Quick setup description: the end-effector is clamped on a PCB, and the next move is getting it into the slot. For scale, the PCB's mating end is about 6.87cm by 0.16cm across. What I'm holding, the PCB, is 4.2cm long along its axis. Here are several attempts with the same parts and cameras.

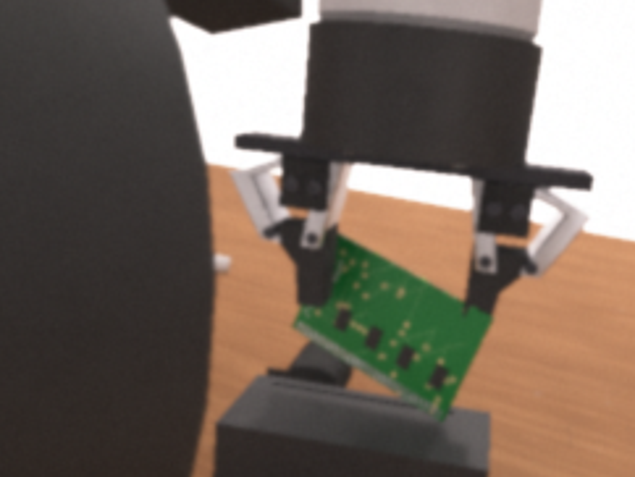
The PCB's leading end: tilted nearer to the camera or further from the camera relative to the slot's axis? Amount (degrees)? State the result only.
further, 1°
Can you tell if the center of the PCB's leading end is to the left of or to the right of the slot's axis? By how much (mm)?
0 mm
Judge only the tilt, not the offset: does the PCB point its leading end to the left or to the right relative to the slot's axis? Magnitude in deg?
left, 17°
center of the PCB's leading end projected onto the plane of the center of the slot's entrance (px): (361, 397)
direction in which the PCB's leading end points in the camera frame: [-0.38, 0.88, 0.28]

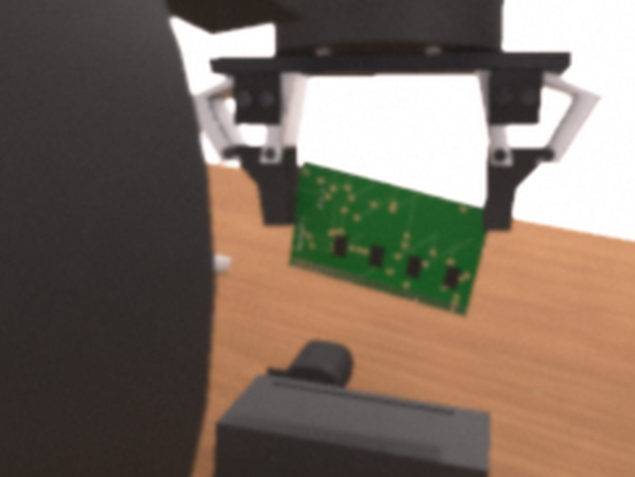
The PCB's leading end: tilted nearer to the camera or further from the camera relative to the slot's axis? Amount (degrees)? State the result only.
further, 13°
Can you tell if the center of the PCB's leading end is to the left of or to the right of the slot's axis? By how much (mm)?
right, 1 mm
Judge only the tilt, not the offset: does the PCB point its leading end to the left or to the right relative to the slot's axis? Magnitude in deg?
left, 4°
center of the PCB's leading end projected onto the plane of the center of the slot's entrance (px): (364, 389)
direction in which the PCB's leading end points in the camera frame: [-0.16, 0.87, 0.47]

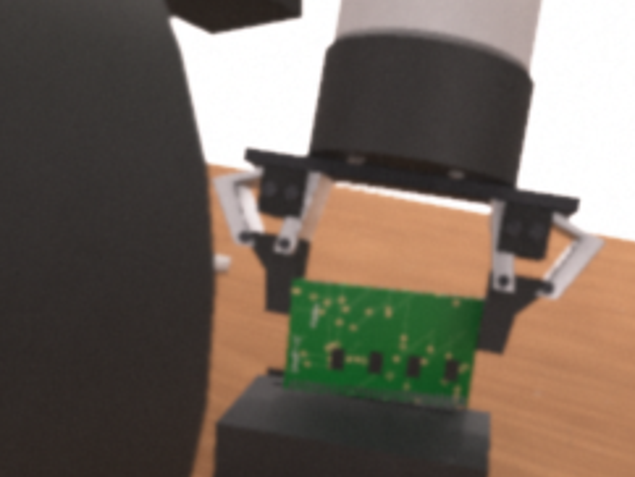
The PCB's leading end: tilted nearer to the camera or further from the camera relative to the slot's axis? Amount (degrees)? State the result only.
nearer, 1°
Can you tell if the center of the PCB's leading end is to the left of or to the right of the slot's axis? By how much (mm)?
right, 5 mm
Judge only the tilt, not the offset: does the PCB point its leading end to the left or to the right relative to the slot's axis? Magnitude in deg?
left, 1°
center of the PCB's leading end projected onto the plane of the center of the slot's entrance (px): (375, 400)
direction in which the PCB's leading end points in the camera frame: [-0.11, 0.96, 0.25]

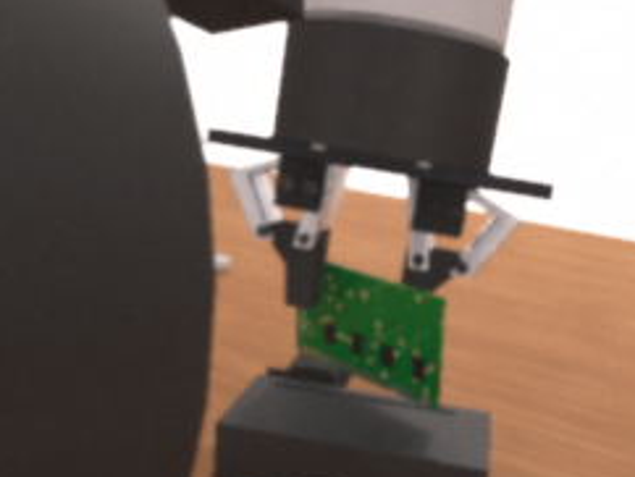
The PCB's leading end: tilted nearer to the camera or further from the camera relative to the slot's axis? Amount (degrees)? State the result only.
further, 6°
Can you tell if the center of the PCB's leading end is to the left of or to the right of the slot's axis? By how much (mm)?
0 mm
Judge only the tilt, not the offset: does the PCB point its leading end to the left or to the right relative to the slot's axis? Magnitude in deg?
right, 5°
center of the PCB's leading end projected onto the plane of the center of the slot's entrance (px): (361, 394)
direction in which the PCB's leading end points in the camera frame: [-0.02, 0.93, 0.36]

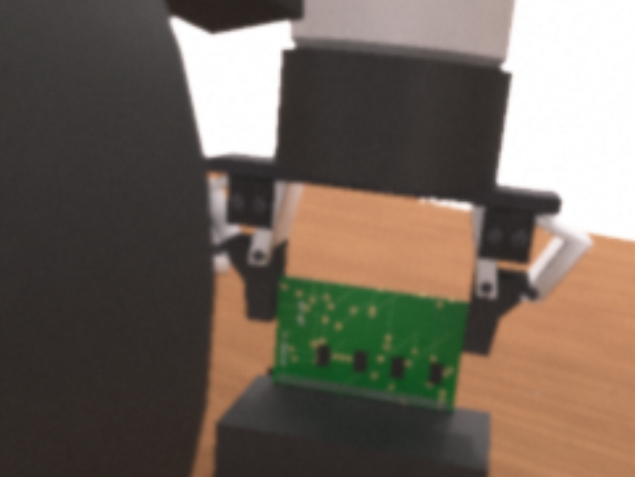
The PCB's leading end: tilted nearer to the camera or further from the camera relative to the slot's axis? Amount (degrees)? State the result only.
0°
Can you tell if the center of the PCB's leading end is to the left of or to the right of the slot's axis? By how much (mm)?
0 mm
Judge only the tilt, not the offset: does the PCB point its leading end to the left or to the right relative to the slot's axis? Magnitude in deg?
0°
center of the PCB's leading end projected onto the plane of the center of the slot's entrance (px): (361, 397)
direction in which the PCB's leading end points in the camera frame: [-0.10, 0.96, 0.26]

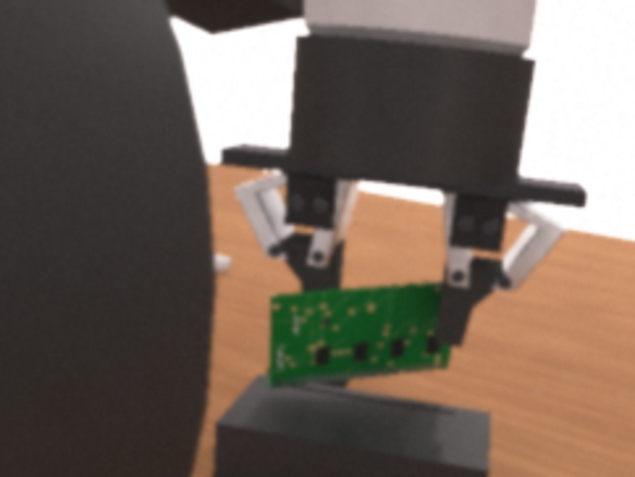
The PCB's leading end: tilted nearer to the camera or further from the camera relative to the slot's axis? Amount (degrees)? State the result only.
further, 21°
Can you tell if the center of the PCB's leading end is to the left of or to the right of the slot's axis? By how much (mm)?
left, 1 mm
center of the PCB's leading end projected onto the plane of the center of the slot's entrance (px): (359, 393)
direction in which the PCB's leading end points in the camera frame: [-0.08, 0.80, 0.59]

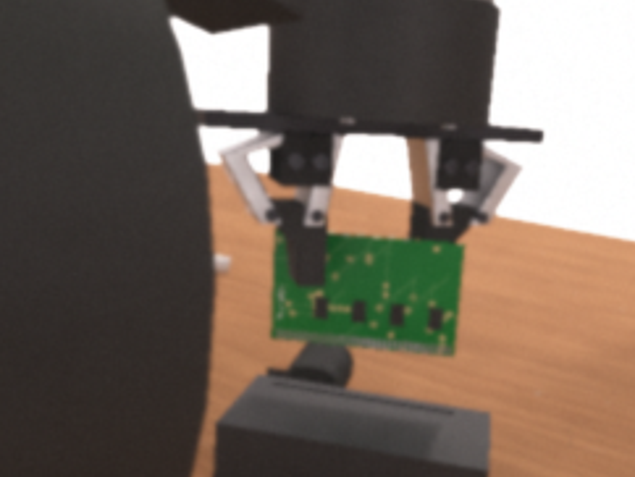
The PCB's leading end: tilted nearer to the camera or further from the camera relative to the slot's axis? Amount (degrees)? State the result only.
nearer, 1°
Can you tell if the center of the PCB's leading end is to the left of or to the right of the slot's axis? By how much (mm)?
left, 2 mm
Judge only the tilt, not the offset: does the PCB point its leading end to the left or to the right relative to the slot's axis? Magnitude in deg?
right, 2°
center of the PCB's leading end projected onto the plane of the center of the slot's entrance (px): (356, 392)
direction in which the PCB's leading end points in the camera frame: [-0.06, 0.97, 0.25]

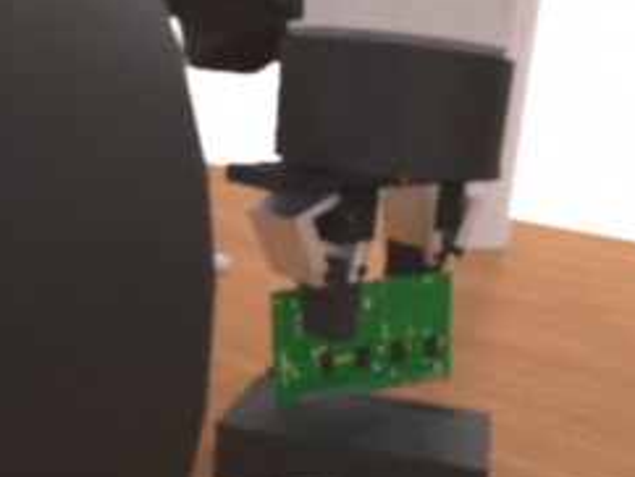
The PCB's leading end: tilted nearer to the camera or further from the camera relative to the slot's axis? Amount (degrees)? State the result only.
nearer, 1°
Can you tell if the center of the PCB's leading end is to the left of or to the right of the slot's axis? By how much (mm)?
right, 1 mm
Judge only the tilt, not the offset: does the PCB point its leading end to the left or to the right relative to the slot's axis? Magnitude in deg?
right, 6°
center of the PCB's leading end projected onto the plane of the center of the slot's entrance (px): (364, 401)
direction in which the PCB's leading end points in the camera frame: [0.01, 0.97, 0.24]
